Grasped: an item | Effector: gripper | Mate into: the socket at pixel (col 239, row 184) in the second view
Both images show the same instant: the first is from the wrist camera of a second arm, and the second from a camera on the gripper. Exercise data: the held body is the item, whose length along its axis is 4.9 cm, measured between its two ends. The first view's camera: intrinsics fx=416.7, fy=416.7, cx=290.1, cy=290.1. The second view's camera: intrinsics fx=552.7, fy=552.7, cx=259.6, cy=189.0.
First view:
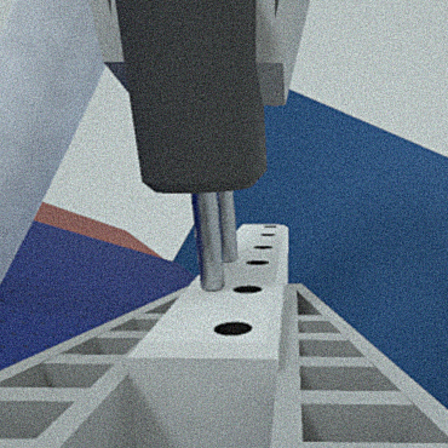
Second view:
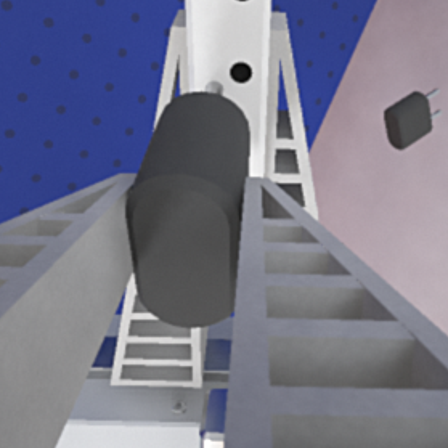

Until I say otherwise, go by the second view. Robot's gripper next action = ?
Swing the item's back end 2.1° right and 2.9° closer to the camera, pivoting on its tip. Shift the item 0.0077 m right and 0.0178 m farther from the camera. Then guide it straight in.
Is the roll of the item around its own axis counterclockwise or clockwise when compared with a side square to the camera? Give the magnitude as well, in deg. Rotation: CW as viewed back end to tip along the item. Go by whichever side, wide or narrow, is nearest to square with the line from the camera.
11.9° counterclockwise
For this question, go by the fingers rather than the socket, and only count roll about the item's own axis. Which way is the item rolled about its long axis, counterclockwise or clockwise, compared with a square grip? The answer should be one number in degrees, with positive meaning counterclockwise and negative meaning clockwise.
+0.1
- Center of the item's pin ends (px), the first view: (221, 273)
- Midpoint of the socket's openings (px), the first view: (241, 306)
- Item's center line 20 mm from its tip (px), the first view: (212, 170)
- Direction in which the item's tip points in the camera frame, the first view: [0.03, 0.94, 0.33]
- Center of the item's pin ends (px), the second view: (215, 123)
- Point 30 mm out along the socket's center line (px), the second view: (234, 260)
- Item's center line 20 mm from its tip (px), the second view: (205, 169)
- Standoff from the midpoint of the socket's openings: 0.0007 m
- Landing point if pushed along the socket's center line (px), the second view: (215, 122)
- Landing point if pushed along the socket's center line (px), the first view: (222, 276)
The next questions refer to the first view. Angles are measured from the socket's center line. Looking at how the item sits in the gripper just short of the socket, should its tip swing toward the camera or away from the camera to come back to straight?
Its tip should swing 2.3° toward the camera.
